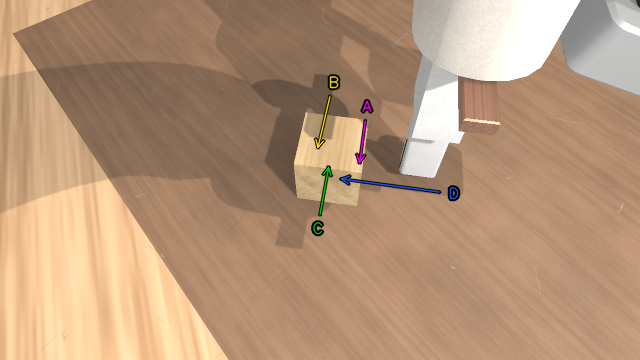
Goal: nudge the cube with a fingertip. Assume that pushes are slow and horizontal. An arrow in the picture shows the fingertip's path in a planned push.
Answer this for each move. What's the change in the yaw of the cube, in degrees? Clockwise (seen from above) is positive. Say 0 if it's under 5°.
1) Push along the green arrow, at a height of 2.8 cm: 0
